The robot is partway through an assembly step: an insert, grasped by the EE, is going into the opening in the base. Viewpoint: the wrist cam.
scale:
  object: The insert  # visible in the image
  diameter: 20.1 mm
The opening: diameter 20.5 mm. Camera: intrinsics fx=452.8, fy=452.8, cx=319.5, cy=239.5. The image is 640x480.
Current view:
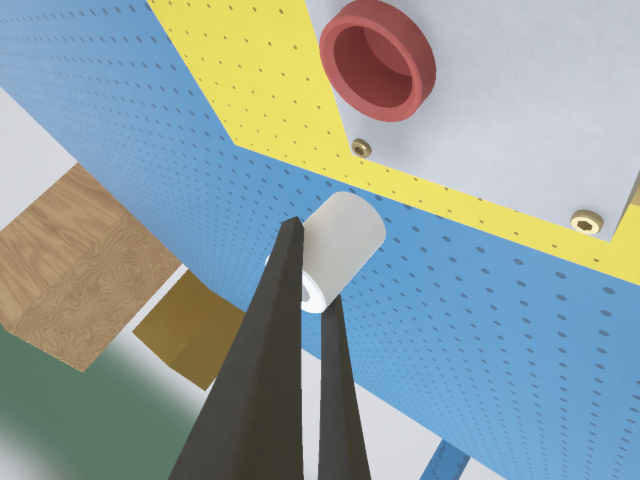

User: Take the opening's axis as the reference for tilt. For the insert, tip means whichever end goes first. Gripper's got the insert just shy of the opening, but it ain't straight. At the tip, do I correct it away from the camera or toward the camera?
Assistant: Toward
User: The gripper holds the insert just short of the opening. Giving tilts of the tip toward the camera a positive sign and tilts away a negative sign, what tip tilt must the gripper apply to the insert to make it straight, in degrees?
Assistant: +11°
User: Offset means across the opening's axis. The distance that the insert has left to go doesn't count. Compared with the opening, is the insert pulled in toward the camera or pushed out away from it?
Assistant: Pushed out
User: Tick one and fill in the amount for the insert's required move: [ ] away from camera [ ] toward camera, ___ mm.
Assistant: Toward camera, 36.8 mm
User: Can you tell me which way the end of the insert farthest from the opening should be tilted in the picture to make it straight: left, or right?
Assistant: Right
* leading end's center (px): (356, 220)
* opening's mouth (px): (367, 74)
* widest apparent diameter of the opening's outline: 95 px
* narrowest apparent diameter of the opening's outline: 61 px
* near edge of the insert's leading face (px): (372, 206)
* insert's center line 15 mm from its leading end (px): (324, 253)
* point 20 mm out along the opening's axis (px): (312, 135)
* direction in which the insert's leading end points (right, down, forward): [0.61, -0.62, 0.49]
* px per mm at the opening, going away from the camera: 3.0
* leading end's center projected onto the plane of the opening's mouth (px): (379, 190)
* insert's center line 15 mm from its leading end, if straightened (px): (325, 259)
